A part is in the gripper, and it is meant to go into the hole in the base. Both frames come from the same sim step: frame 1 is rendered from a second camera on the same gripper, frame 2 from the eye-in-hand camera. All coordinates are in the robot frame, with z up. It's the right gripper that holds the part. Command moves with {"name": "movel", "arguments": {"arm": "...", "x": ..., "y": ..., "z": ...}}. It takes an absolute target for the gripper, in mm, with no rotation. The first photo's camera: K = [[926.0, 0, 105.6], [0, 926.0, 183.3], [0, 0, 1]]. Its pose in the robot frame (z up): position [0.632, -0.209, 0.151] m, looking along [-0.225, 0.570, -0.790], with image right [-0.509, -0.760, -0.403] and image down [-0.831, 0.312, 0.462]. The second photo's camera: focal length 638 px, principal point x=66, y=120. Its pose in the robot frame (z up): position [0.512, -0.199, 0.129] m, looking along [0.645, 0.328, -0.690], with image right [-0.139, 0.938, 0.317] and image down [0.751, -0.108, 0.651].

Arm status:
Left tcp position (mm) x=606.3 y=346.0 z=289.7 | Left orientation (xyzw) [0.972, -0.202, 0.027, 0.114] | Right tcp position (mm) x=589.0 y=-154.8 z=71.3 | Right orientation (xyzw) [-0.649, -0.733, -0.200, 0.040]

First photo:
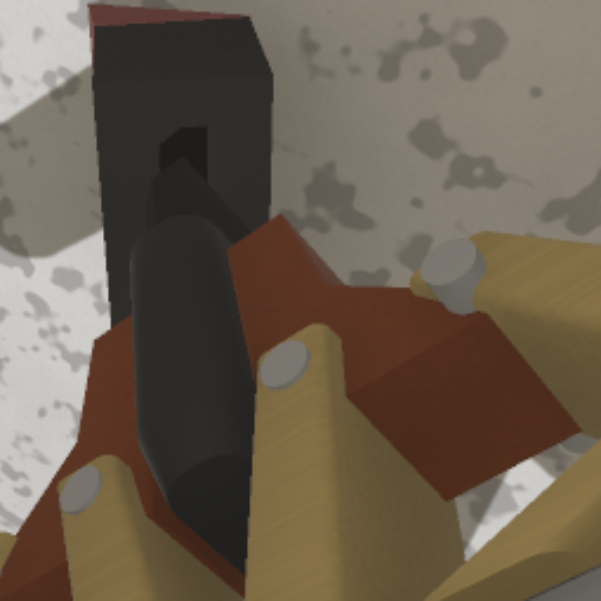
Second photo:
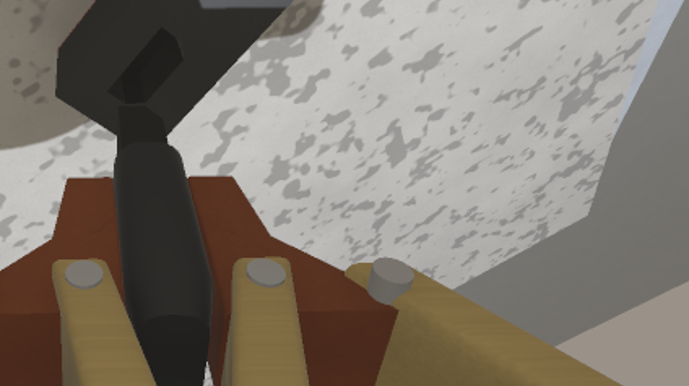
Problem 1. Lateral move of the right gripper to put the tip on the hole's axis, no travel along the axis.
{"name": "movel", "arguments": {"arm": "right", "x": 583.1, "y": -151.3, "z": 71.4}}
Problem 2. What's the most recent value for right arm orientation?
[-0.649, -0.733, -0.200, 0.040]
